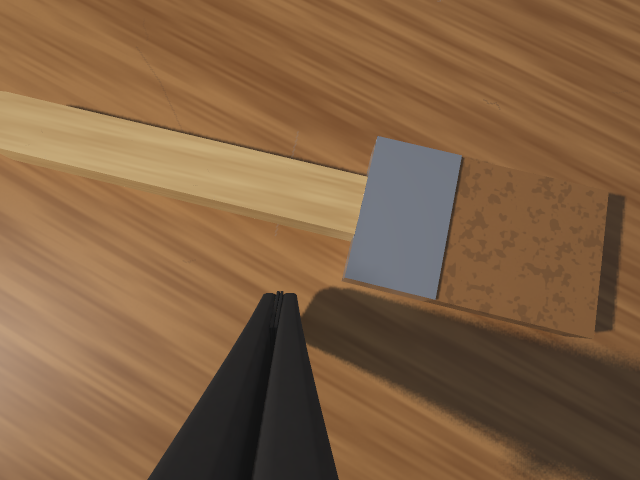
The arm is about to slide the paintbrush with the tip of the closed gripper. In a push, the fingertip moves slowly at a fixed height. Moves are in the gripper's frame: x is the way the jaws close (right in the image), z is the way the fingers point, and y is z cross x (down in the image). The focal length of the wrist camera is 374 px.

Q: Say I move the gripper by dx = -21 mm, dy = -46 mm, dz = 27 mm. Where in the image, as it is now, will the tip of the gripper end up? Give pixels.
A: (216, 142)

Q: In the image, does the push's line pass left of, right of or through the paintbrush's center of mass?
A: Left of it

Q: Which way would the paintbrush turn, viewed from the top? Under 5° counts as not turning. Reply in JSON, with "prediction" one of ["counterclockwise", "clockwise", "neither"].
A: {"prediction": "clockwise"}

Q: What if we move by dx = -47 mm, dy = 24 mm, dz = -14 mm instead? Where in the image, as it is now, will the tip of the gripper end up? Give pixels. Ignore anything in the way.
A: (108, 422)
